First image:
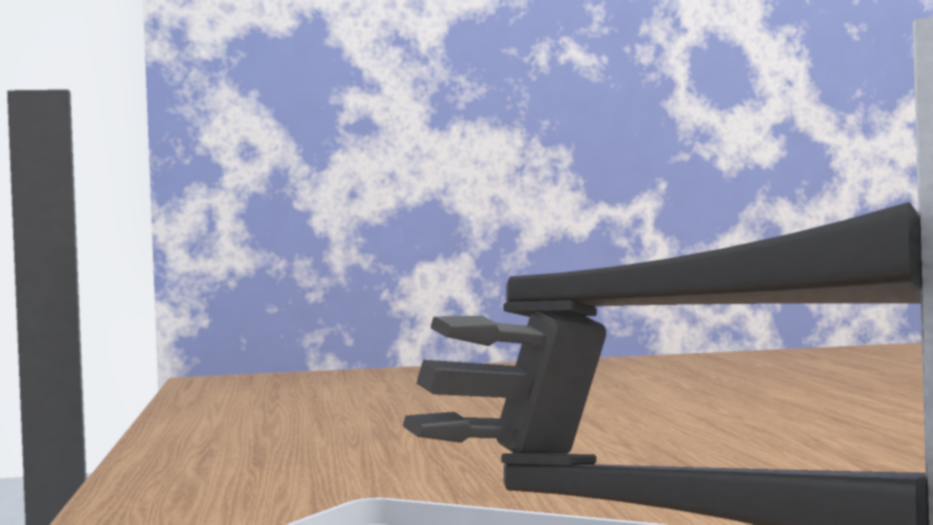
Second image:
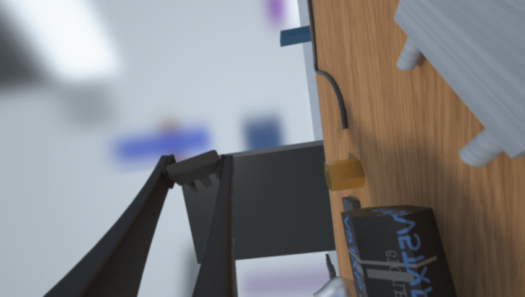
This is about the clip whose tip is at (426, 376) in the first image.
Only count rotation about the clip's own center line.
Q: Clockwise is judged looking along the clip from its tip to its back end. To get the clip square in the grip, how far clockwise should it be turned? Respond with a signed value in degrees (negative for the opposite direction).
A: -22
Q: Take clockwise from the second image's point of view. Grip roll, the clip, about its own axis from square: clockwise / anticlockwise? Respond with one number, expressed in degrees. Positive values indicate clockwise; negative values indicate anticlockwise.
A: -22
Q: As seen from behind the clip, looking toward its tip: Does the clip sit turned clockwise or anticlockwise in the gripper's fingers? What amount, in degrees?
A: Anticlockwise, 22°
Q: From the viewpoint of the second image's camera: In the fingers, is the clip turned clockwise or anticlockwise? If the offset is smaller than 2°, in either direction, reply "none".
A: Anticlockwise
